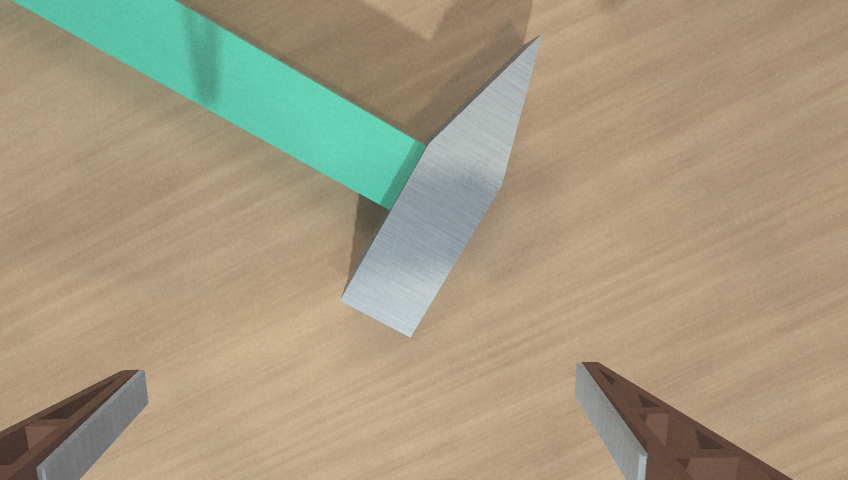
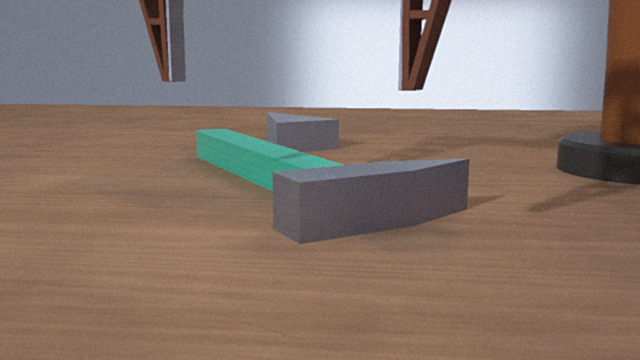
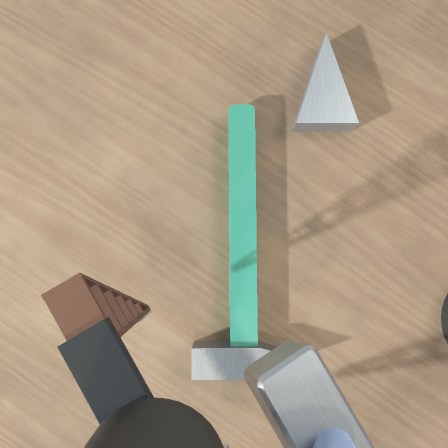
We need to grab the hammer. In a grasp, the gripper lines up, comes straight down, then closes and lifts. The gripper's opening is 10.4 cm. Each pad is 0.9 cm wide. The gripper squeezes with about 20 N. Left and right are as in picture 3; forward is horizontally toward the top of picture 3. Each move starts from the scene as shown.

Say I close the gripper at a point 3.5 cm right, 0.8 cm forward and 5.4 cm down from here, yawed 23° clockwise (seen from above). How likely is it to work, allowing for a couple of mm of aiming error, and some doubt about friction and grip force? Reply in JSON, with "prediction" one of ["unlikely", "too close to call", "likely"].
{"prediction": "too close to call"}

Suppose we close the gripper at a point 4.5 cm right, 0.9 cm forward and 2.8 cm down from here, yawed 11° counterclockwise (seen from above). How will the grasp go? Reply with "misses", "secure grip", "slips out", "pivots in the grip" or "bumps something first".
misses

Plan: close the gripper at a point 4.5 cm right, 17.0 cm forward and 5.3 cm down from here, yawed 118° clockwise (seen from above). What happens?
It swings in the fingers, since they grip too far from its center of mass.

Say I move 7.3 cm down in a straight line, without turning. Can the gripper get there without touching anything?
No.

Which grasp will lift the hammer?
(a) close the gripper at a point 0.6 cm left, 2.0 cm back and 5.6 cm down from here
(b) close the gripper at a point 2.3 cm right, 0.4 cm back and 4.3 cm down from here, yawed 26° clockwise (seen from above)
(b)

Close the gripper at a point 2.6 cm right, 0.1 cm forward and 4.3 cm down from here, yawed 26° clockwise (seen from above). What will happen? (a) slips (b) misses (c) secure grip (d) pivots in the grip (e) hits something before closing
c

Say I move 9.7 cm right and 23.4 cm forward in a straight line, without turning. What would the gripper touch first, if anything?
Nothing

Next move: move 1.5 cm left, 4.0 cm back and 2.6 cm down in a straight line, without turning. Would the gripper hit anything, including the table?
No.
